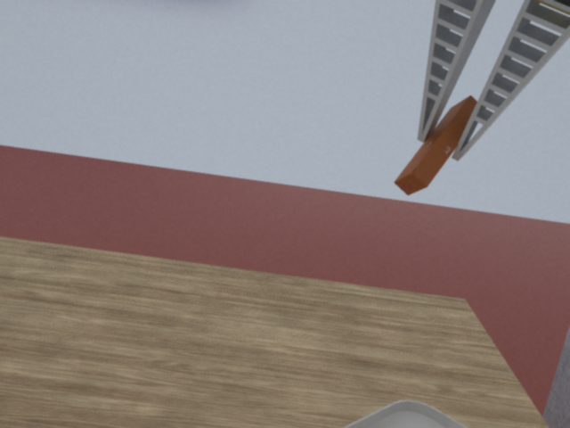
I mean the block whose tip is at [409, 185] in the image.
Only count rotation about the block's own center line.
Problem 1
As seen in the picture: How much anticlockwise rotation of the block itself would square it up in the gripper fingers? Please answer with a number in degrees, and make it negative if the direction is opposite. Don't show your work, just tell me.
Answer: +27.4
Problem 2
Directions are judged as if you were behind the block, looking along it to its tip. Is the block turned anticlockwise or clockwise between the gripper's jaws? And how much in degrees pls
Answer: 27.4° anticlockwise
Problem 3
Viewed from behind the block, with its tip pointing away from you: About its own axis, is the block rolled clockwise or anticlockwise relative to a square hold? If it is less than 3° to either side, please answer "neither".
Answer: Anticlockwise
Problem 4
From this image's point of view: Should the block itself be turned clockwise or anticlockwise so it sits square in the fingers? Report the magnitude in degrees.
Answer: 27.4° anticlockwise
